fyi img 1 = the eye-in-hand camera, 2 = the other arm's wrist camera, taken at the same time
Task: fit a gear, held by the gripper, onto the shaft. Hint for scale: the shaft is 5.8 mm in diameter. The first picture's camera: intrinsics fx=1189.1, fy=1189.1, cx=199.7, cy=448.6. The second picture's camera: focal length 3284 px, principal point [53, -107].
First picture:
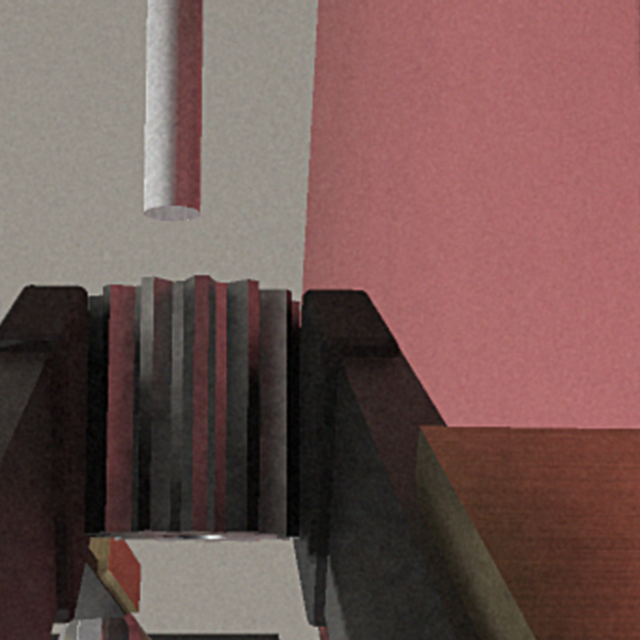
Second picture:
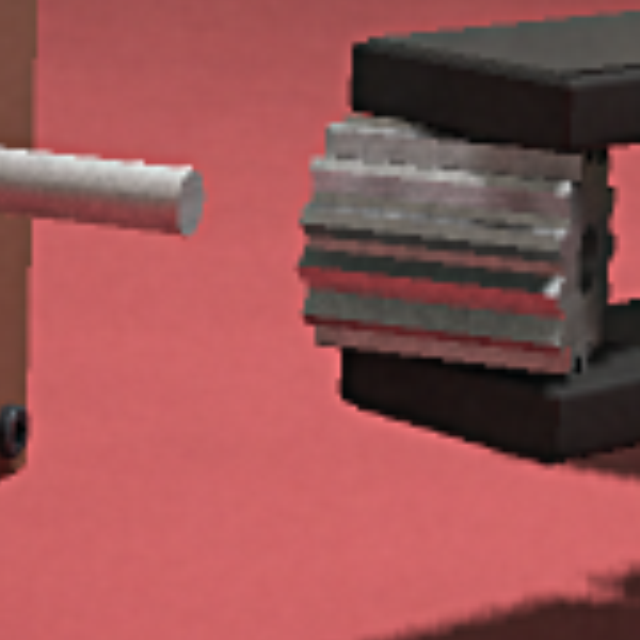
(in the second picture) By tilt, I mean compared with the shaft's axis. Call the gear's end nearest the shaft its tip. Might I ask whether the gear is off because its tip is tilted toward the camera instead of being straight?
Yes
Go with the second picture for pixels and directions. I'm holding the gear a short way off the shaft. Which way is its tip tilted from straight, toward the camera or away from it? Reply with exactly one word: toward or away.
toward
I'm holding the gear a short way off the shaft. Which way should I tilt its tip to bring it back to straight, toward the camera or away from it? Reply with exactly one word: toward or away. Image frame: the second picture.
away
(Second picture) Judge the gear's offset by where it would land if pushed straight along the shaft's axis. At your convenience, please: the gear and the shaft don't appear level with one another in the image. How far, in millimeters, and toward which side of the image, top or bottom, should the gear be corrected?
Toward the top, 0.9 mm
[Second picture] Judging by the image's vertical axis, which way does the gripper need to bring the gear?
Up
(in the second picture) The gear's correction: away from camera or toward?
Toward the camera.
